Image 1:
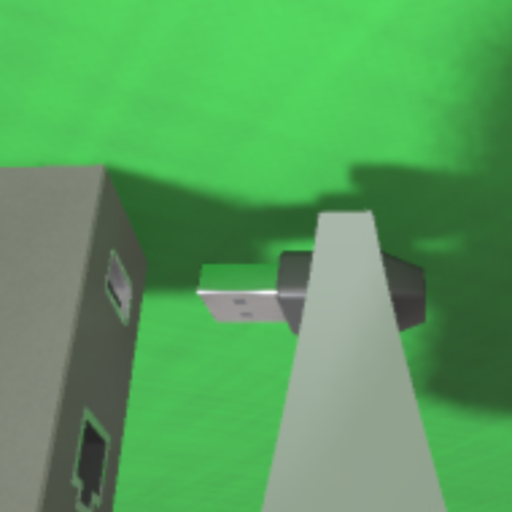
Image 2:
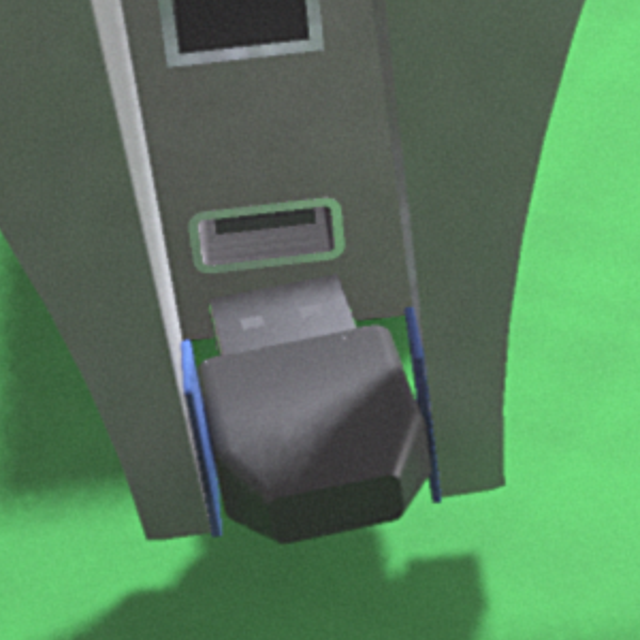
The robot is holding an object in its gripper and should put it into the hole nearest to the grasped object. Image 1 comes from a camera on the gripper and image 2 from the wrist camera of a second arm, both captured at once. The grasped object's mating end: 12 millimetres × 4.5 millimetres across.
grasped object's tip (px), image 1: [208, 293]
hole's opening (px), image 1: [119, 288]
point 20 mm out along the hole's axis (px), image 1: [251, 284]
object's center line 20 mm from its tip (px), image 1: [339, 294]
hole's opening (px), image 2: [267, 235]
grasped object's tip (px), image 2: [276, 306]
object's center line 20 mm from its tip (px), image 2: [311, 424]
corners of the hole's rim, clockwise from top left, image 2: [197, 220], [331, 204], [335, 250], [203, 266]
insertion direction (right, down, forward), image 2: [-0.10, -0.57, 0.81]
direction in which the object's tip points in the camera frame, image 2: [-0.19, -0.49, 0.85]
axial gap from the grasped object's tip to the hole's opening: 13.5 mm
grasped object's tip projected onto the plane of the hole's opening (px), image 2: [266, 225]
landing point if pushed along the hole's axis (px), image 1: [118, 295]
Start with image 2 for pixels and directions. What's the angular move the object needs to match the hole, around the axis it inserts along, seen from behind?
2 degrees clockwise
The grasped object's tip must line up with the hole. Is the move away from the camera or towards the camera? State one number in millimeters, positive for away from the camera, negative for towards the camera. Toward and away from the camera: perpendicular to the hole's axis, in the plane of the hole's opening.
1.2
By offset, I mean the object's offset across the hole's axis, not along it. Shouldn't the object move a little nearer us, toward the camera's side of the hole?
No
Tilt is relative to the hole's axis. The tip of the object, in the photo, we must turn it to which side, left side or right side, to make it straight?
right
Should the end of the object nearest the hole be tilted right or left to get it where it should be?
right
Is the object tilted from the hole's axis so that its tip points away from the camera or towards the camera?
away
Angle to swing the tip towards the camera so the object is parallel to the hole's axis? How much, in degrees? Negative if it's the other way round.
5
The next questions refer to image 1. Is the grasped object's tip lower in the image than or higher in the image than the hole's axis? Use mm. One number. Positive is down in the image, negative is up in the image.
1.0
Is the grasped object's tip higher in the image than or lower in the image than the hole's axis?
lower
